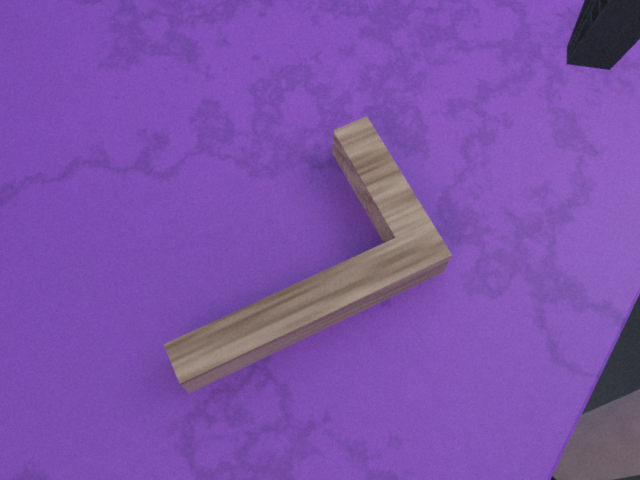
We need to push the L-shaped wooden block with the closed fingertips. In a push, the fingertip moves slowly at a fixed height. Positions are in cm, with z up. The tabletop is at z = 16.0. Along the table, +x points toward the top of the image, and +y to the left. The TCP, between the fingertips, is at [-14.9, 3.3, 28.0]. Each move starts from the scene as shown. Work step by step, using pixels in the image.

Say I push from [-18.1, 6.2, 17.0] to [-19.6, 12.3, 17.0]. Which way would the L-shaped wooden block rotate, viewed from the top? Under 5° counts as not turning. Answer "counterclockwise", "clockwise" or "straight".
Center of mass: [335, 264]
Path: [471, 236] to [359, 261]
Looking along the push, its line passes 0.1 cm left of the center of mass.
That leaves almost no lever to turn it.
Answer: straight

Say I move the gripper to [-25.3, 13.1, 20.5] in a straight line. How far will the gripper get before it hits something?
Path of the gripper's tip: [588, 58] to [348, 352]
Height above the table: 12.0 cm to 4.5 cm
Nothing is in the way.
Answer: All the way

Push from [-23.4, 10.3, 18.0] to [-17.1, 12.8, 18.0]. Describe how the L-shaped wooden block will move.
Center of mass: [335, 264]
Path: [402, 326] to [348, 212]
Looking along the push, its line passes 1.7 cm right of the center of mass.
Pushing on the right turns it counterclockwise.
Answer: It slides, and turns counterclockwise by about 30° (seen from above).

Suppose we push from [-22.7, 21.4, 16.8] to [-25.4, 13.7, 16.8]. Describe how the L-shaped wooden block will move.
Center of mass: [335, 264]
Path: [183, 319] to [332, 372]
Looking along the push, its line passes 5.4 cm right of the center of mass.
Pushing on the right turns it counterclockwise.
Answer: It slides, and turns counterclockwise by about 35° (seen from above).

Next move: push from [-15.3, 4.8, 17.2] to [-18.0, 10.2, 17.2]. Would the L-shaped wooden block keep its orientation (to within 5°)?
Center of mass: [335, 264]
Path: [492, 189] to [397, 233]
Looking along the push, its line passes 0.2 cm right of the center of mass.
That leaves almost no lever to turn it.
Answer: Yes.

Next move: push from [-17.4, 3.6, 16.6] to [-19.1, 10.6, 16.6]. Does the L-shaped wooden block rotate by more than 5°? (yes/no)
Center of mass: [335, 264]
Path: [515, 227] to [388, 256]
The line of the push goes through the center of mass.
That leaves almost no lever to turn it.
Answer: no
